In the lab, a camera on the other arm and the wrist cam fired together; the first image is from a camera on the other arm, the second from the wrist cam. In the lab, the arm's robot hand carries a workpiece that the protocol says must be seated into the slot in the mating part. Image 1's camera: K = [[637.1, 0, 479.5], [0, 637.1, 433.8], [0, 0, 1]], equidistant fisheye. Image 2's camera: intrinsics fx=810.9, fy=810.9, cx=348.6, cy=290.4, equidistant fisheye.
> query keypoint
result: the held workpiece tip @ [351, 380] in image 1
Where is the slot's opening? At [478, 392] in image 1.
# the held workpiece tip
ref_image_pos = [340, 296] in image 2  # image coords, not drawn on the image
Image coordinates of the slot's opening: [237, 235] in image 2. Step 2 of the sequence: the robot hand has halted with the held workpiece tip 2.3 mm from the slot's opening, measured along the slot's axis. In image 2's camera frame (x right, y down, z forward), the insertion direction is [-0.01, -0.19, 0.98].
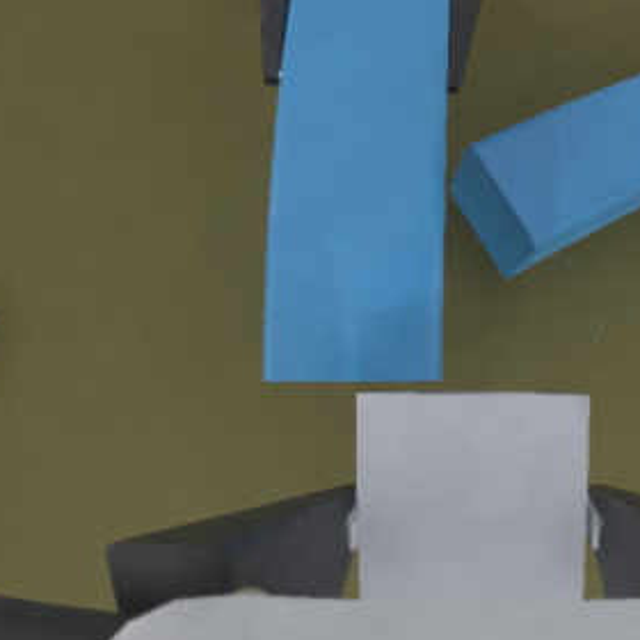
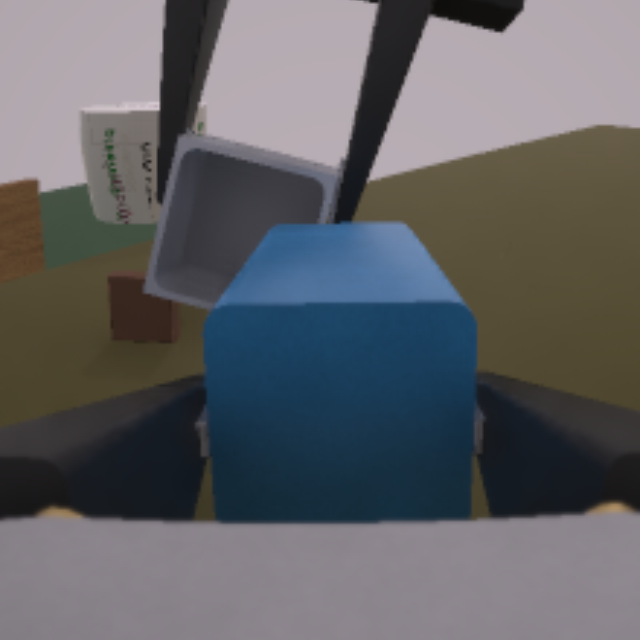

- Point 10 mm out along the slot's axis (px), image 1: [478, 339]
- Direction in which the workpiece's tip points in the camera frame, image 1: [-0.01, 1.00, 0.08]
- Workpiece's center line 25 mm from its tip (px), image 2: [340, 321]
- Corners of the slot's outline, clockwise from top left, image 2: [184, 144], [328, 181], [291, 323], [151, 287]
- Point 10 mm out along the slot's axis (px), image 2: [232, 240]
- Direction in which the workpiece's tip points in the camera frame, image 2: [-0.01, -0.19, 0.98]
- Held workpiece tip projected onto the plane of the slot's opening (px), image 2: [340, 294]
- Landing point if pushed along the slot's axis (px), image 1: [351, 391]

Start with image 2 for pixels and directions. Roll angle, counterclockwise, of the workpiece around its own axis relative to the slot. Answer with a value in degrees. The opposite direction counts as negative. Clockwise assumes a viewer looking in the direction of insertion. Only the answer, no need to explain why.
16

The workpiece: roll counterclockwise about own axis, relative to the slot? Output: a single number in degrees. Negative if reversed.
16

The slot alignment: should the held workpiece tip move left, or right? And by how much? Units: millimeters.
23.5 mm left

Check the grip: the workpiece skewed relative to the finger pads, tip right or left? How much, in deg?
0°

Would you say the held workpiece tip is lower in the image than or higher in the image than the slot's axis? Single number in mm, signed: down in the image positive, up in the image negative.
13.8

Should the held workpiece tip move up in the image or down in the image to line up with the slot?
Up

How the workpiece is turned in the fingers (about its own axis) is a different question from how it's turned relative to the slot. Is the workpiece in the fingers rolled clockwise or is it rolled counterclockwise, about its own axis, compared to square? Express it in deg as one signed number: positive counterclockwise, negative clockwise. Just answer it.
0

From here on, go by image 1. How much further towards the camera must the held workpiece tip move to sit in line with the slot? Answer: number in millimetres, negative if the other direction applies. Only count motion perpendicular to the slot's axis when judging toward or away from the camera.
11.3

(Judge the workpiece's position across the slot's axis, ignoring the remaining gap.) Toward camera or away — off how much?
11.3 mm away from the camera.
